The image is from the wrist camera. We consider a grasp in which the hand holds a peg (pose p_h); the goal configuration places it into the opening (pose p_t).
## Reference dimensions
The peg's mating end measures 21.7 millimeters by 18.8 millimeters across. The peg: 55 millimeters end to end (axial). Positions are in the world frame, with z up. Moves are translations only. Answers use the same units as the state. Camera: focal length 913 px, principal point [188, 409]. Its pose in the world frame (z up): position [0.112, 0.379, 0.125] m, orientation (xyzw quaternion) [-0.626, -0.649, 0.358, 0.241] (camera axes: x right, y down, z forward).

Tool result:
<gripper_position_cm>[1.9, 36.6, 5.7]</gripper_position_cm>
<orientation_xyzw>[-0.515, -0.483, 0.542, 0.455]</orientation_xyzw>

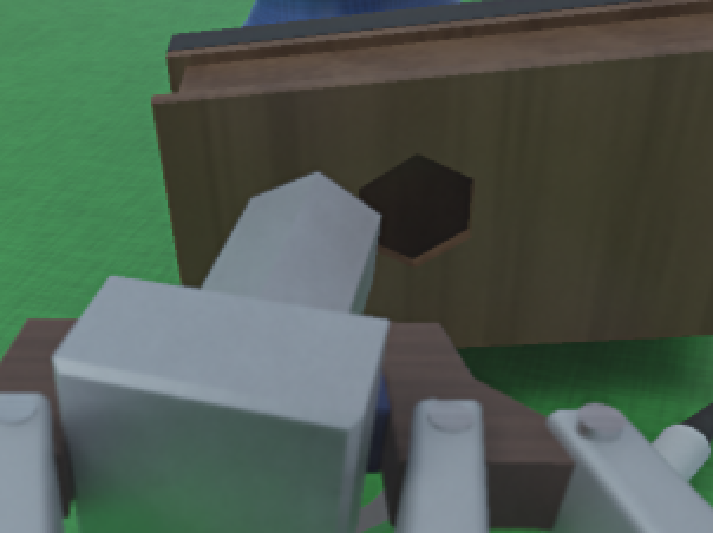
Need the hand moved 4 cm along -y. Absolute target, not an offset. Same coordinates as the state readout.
[1.9, 32.6, 5.7]
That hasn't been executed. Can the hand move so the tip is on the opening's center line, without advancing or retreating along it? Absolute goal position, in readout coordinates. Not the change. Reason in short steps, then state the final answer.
Now at [1.9, 36.6, 5.7]
Move by [0.0, 1.7, -1.1]
x: 1.9 + 0.0 = 1.9
y: 36.6 + 1.7 = 38.3
z: 5.7 - 1.1 = 4.6
So: [1.9, 38.3, 4.6]
